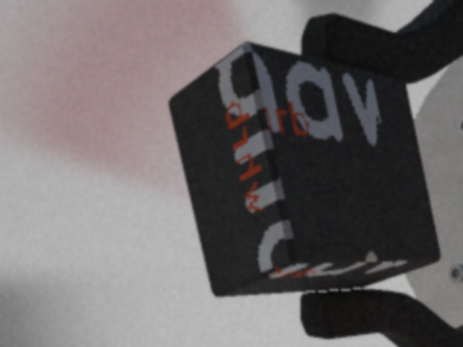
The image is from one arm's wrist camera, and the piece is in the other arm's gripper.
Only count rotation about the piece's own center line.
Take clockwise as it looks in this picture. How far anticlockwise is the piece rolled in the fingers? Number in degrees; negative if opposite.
18
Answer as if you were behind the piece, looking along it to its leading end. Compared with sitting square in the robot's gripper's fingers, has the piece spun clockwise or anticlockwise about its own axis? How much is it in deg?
clockwise, 18°
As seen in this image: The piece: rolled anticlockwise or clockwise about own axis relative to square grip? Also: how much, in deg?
anticlockwise, 18°
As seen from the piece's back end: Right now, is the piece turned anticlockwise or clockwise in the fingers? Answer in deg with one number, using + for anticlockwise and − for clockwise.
-18
